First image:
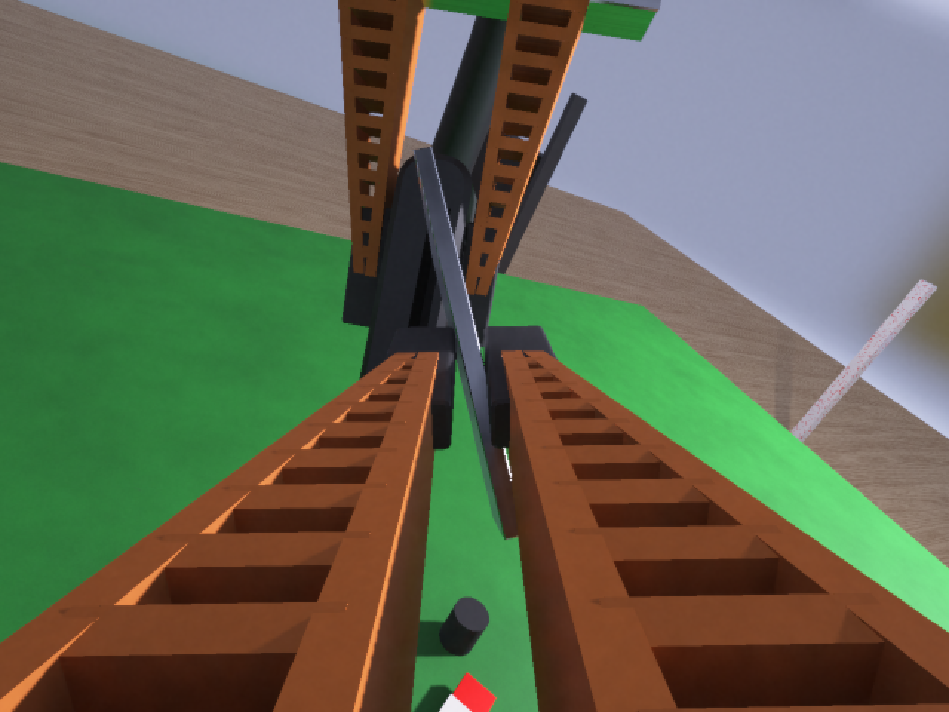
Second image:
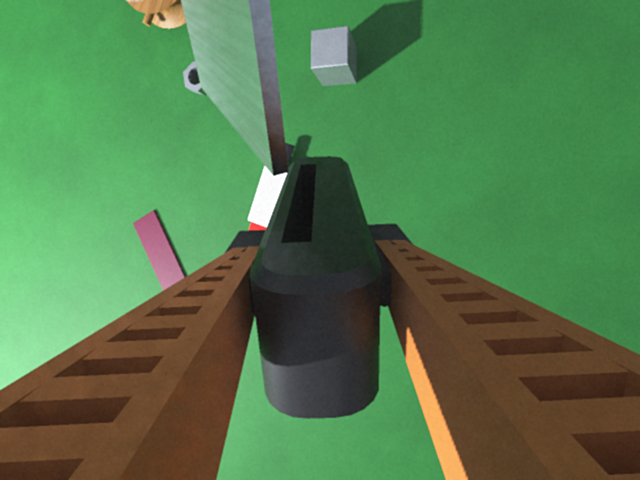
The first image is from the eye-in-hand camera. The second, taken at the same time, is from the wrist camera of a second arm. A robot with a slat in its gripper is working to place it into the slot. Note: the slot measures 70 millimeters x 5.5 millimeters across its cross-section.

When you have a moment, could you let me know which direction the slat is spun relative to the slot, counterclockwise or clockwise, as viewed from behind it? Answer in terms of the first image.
Counterclockwise
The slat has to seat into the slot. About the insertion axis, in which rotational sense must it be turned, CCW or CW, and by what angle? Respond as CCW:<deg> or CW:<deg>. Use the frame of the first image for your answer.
CW:25.2
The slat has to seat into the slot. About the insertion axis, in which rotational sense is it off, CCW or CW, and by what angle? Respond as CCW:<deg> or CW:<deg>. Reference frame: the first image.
CCW:25.2
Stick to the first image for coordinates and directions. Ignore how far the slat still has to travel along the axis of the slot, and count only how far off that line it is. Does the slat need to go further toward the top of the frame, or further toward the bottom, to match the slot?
Further toward the top
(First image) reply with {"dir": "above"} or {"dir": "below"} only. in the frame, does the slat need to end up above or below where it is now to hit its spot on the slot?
{"dir": "above"}
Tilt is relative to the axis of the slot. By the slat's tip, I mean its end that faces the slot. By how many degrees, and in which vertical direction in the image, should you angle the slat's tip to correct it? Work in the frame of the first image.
15.9° up
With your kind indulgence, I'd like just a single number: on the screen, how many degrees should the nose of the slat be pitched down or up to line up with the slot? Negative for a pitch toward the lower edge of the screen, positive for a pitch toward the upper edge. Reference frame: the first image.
+15.9°
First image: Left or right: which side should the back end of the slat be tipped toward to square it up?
Left
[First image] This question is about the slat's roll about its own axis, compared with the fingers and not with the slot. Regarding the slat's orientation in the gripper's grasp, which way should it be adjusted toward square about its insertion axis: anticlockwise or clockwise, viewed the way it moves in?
Clockwise
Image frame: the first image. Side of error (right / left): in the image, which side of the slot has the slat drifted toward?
Right
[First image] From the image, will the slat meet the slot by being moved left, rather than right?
Yes
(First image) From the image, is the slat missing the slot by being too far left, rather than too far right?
No
